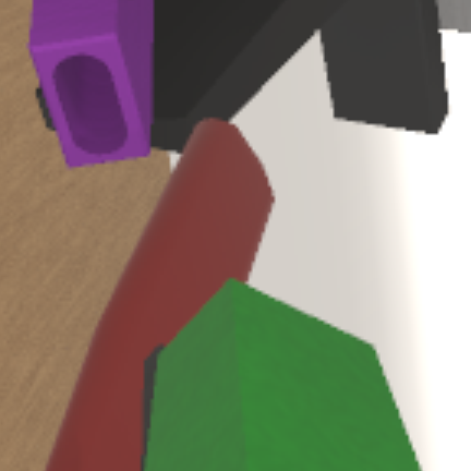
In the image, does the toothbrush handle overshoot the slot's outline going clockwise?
No.

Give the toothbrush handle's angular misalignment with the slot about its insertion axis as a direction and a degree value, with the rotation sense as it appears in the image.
anticlockwise 25 deg

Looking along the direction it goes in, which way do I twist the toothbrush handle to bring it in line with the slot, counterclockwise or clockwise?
Twist it 25° clockwise.

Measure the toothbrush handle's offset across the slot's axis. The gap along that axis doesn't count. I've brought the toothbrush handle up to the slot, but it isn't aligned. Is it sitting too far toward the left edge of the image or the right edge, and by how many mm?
The right edge, 14 mm

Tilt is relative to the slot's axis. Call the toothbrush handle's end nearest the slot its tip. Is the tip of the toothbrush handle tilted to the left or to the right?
The tip is tilted to the right.

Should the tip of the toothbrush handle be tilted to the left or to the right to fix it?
The tip should be tilted to the left.

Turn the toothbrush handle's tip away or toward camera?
toward

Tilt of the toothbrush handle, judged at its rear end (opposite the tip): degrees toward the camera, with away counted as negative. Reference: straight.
19°

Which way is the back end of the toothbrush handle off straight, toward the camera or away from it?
Toward the camera, by 19°.
